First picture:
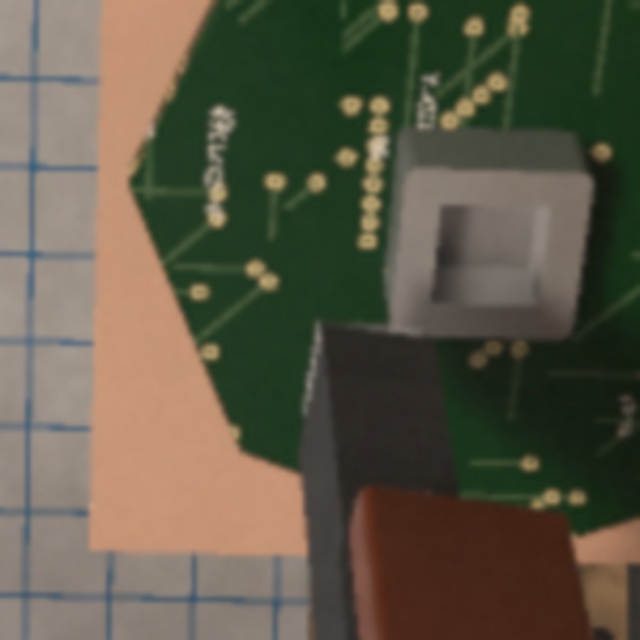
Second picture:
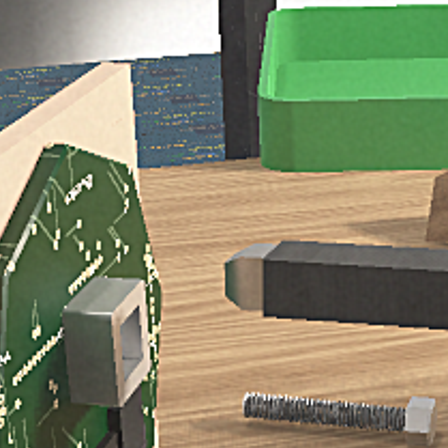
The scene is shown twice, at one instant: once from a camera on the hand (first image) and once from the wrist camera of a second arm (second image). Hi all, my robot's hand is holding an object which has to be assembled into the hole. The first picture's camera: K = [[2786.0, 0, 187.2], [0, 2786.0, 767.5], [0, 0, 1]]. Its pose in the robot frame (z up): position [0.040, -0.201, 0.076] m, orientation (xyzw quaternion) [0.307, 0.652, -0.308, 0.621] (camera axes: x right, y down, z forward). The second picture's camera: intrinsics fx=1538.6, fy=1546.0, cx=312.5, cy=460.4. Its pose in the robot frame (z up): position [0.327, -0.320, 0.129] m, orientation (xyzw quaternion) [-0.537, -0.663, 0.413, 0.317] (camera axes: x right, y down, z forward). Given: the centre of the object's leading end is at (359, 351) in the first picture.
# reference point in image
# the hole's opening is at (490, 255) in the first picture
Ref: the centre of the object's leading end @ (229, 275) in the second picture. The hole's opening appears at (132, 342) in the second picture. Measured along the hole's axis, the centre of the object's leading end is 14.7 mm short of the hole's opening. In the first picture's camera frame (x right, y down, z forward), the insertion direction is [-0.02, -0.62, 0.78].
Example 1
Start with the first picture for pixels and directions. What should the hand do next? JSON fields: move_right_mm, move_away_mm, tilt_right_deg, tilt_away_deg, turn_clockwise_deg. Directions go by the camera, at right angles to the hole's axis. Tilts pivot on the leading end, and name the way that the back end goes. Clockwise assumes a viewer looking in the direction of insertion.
{"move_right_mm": 10.6, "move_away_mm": 2.5, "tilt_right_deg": 0, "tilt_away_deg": -1, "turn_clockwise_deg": -5}
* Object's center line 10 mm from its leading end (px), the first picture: (368, 426)
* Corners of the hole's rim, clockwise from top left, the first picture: (440, 204), (551, 207), (538, 306), (430, 303)
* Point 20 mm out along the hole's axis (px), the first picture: (519, 392)
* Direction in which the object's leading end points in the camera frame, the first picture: [-0.02, -0.63, 0.77]
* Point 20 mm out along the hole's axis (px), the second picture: (270, 352)
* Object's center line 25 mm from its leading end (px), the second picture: (413, 286)
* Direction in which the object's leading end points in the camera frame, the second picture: [-0.97, -0.09, 0.22]
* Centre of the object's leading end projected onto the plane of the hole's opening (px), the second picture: (125, 268)
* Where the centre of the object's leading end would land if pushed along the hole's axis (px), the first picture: (346, 253)
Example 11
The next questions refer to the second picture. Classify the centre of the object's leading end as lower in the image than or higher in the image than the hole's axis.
Higher
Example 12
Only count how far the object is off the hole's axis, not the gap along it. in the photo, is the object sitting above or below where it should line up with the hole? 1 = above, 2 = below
1
